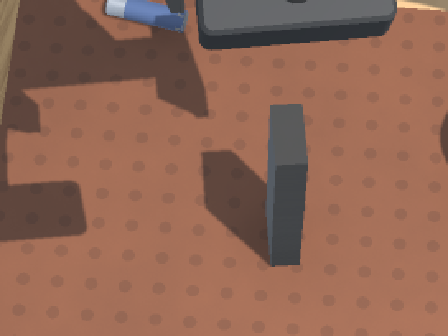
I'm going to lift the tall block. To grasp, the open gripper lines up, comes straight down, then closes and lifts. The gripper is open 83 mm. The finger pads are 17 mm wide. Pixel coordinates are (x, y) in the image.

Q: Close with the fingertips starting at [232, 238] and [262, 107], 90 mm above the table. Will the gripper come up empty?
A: Yes.
